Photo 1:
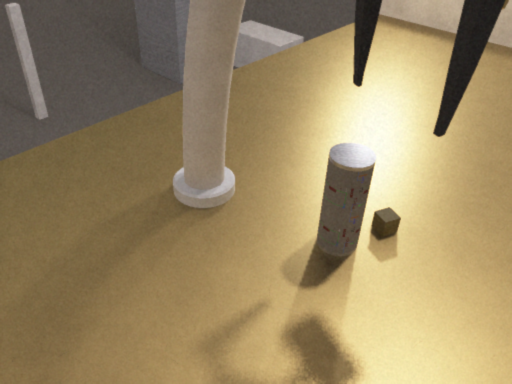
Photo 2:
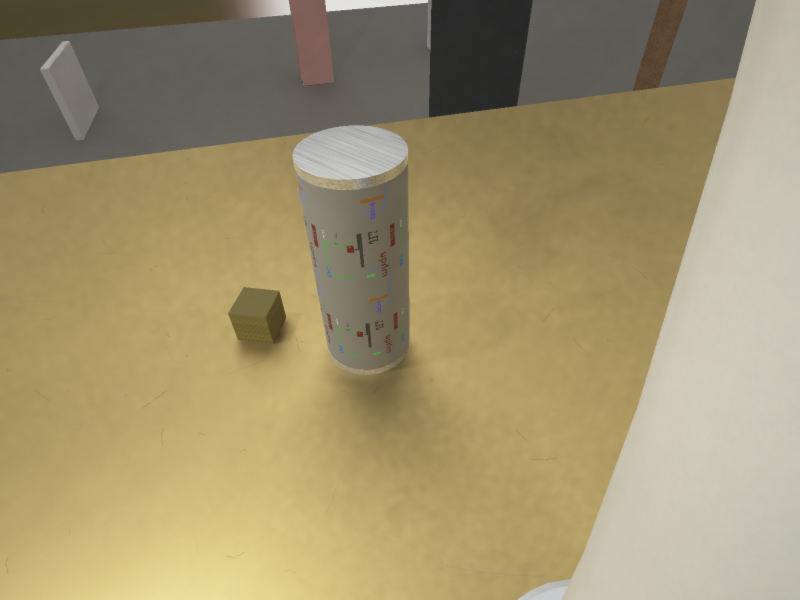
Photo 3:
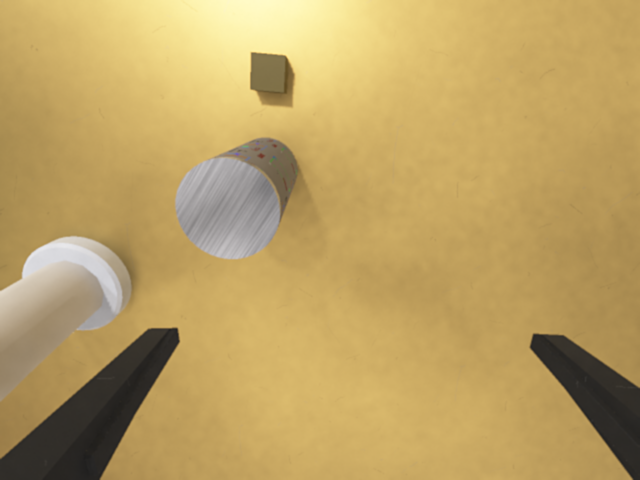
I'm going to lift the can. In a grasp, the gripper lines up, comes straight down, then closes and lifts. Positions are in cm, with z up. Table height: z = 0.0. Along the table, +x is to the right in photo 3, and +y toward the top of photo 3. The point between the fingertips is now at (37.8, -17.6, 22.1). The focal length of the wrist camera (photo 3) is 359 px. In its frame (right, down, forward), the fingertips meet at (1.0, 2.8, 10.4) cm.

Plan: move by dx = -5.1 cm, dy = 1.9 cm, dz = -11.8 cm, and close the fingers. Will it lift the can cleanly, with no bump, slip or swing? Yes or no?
Yes

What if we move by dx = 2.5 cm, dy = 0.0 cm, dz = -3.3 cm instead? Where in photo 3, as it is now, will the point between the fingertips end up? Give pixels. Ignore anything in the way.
(413, 285)

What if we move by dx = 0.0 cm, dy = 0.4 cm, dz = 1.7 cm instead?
(360, 364)

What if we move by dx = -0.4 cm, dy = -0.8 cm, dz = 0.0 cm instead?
(340, 358)

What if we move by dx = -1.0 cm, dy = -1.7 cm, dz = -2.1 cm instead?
(322, 341)

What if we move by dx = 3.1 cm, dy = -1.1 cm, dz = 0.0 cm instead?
(456, 367)

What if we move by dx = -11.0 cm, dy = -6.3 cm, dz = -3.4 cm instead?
(95, 409)
